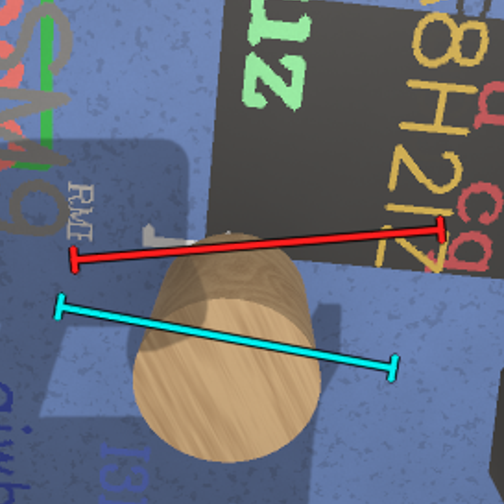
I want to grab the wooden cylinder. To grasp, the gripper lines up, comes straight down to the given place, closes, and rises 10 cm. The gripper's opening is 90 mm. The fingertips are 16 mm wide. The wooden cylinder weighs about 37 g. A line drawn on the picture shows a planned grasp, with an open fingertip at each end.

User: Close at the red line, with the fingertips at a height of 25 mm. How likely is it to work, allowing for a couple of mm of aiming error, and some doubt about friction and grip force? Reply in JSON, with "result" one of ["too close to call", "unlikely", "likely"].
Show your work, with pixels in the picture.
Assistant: Open fingertips: (74, 259) and (440, 229)
Way in: clear.
The fingers overlap it by 17 mm from their tips.
They only catch its edge, so the first finger pushes it aside.
Answer: {"result": "unlikely"}
